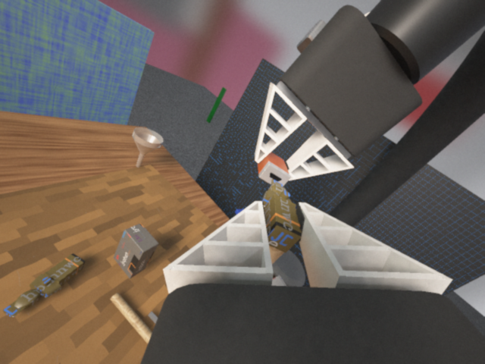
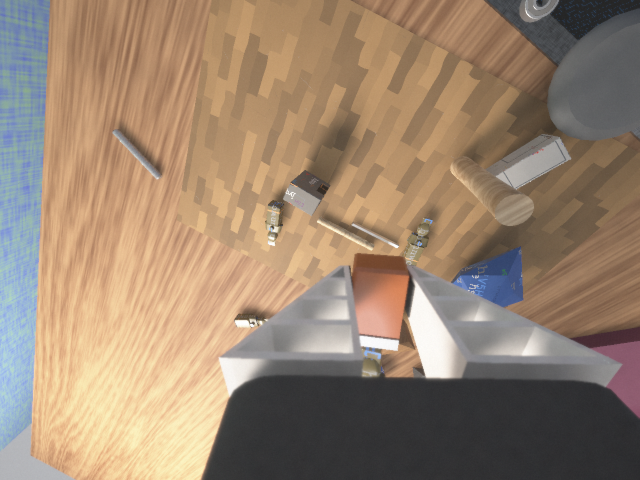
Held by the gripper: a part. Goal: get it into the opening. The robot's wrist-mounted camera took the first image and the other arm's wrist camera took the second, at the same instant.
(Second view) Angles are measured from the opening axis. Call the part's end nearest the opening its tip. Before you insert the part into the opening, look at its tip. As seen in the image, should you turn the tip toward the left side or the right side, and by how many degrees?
The left side, 2 degrees

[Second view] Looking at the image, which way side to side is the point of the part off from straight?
Right

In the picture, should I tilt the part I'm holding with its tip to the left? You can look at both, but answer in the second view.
Yes

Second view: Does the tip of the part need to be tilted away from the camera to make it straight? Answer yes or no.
yes

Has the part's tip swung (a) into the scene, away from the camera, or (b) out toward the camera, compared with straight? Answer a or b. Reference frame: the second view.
b
